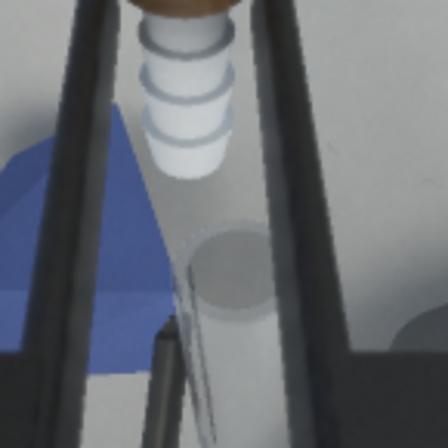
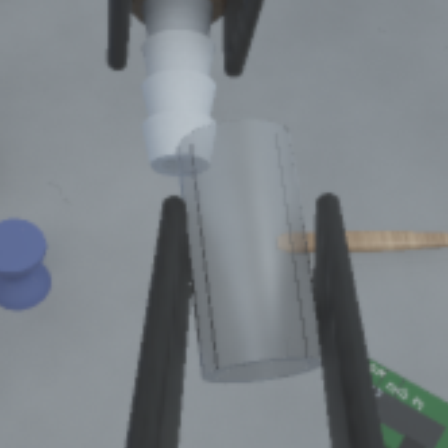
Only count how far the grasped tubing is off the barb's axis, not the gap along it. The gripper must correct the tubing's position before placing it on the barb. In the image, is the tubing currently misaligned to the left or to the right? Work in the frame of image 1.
To the right
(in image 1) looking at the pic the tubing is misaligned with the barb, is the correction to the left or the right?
to the left
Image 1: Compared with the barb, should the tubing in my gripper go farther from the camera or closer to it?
It should go farther from the camera.
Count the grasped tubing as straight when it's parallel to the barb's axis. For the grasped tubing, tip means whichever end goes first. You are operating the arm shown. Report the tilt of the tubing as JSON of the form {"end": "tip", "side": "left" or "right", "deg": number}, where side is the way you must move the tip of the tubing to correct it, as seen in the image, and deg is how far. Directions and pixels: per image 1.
{"end": "tip", "side": "right", "deg": 5}
